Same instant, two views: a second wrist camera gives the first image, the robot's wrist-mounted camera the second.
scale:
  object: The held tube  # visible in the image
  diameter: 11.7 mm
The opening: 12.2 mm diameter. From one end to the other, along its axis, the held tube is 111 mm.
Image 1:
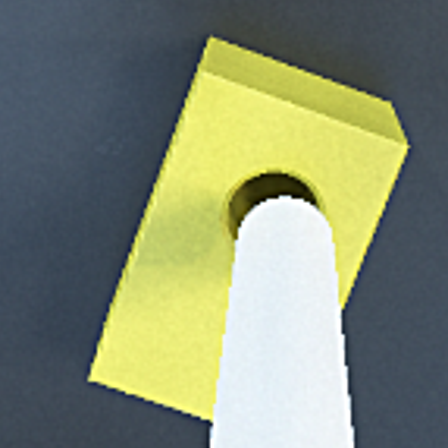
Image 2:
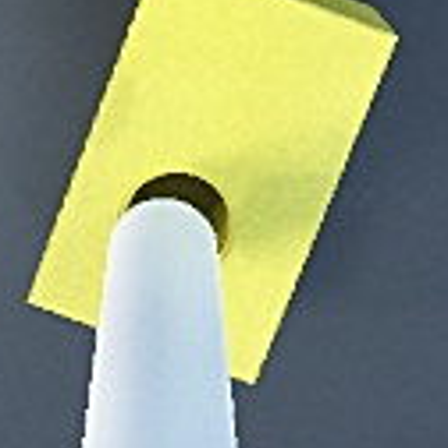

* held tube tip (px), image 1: [285, 243]
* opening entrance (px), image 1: [273, 219]
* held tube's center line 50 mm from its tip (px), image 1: [282, 426]
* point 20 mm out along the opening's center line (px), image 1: [274, 274]
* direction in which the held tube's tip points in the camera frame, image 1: [0.00, -0.20, 0.98]
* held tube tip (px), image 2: [163, 250]
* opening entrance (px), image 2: [176, 225]
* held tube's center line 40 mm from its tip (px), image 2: [160, 407]
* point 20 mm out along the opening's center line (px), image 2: [173, 280]
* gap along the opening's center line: 9.6 mm
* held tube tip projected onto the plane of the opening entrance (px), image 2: [165, 225]
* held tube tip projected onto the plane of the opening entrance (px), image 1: [283, 219]

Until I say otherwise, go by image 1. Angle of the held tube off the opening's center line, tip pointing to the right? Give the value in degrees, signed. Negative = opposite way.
1

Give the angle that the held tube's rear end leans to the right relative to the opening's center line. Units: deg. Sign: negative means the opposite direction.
-1

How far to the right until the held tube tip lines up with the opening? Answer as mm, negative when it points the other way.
-1.3

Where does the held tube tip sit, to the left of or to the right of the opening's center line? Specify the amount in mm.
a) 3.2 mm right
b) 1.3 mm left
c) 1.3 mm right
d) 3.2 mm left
c

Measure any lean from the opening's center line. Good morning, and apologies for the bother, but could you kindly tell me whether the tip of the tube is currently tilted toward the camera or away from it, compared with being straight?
Away

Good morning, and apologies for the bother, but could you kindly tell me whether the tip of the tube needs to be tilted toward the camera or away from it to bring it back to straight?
Toward
